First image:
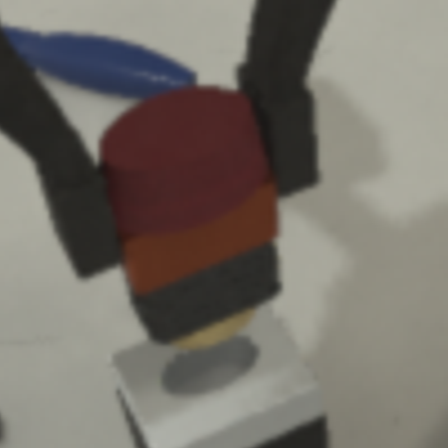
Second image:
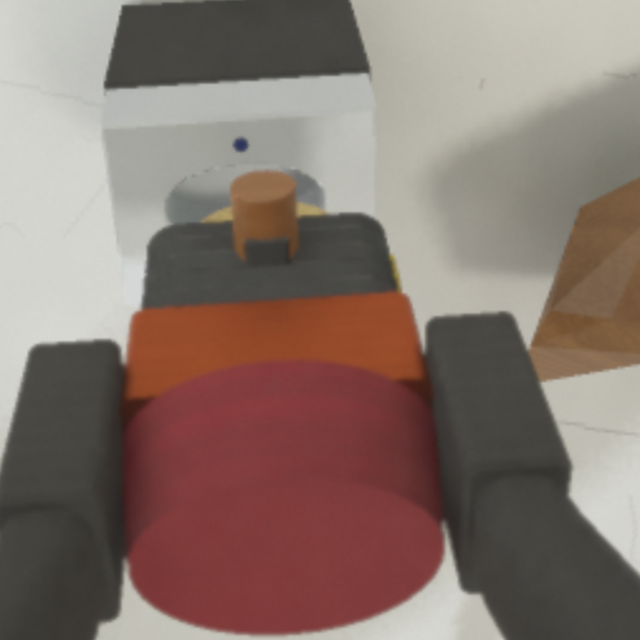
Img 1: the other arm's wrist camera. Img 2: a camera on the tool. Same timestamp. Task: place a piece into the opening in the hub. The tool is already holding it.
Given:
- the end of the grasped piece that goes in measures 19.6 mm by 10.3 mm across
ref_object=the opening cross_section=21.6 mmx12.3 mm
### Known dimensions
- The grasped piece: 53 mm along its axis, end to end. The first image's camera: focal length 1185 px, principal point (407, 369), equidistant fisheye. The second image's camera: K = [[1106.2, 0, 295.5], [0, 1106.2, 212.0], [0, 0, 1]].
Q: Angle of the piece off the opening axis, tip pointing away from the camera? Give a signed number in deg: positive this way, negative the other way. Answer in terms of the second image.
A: 0
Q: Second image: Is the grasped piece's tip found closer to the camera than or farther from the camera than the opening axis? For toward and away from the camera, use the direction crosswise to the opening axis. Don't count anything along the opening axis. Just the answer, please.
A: Closer
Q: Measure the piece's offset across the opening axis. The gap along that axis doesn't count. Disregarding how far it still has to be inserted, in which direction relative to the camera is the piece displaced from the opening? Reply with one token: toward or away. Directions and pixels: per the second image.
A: toward
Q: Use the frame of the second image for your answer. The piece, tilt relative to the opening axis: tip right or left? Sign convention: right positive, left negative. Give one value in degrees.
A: 0
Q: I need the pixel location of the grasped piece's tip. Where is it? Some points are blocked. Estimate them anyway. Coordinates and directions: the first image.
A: (211, 323)
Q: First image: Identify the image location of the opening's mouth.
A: (210, 365)
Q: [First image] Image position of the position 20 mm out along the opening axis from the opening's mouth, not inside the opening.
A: (197, 303)
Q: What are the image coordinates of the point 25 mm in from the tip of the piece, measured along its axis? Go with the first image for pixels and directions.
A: (195, 239)
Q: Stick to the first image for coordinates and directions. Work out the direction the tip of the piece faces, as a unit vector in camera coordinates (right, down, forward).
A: [-0.01, 0.59, 0.81]
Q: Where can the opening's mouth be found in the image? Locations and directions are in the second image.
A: (245, 206)
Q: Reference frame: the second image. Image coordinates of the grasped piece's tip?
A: (266, 234)
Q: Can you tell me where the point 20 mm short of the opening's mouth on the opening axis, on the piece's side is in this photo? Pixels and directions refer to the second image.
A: (248, 290)
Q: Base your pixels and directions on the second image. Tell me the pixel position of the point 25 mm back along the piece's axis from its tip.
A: (274, 357)
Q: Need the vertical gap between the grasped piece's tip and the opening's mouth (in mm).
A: 10.3
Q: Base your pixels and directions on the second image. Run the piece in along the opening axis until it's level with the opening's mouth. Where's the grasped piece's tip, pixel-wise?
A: (263, 194)
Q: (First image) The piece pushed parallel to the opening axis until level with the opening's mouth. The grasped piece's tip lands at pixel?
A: (217, 355)
